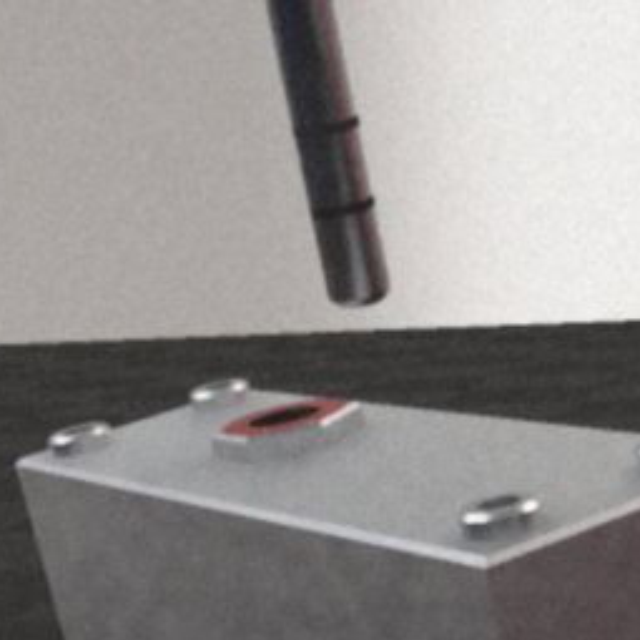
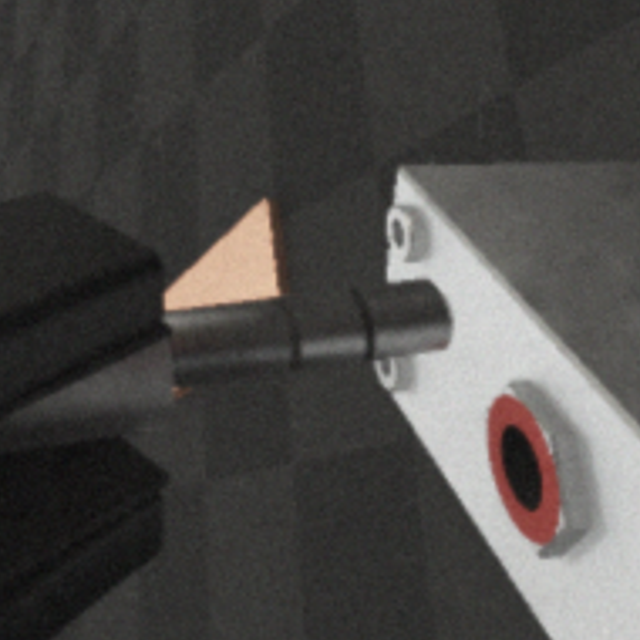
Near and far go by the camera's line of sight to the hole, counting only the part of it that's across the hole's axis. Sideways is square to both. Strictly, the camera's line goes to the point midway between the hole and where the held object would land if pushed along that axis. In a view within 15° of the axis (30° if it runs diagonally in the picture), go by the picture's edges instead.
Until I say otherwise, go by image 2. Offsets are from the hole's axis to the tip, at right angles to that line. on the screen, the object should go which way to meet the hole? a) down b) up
a

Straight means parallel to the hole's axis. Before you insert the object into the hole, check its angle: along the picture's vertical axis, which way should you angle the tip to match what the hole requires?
Down

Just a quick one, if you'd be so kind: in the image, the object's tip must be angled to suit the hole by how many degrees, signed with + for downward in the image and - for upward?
+5°

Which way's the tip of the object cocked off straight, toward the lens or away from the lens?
Away

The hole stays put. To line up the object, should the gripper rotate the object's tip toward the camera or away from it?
Rotate the tip 2° toward the camera.

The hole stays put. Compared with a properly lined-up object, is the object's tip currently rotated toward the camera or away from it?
The tip is rotated 2° away from the camera.
